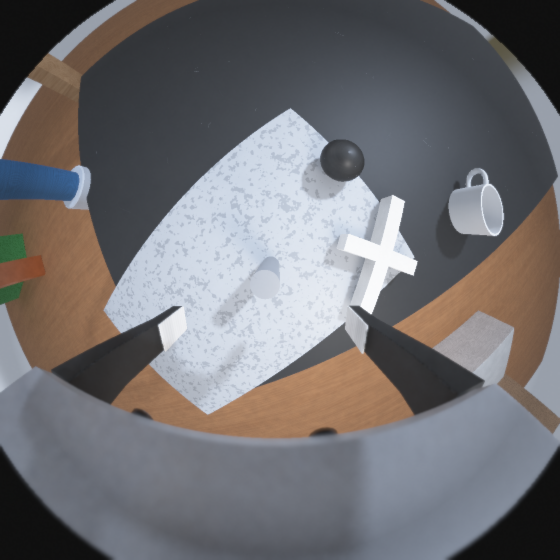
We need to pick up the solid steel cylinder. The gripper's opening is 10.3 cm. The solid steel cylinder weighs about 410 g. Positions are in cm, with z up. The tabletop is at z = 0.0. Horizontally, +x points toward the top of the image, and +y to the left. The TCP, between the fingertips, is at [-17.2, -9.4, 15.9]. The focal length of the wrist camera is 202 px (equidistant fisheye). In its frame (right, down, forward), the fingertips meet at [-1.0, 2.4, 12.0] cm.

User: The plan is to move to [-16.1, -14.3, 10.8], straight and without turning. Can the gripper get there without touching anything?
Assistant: No
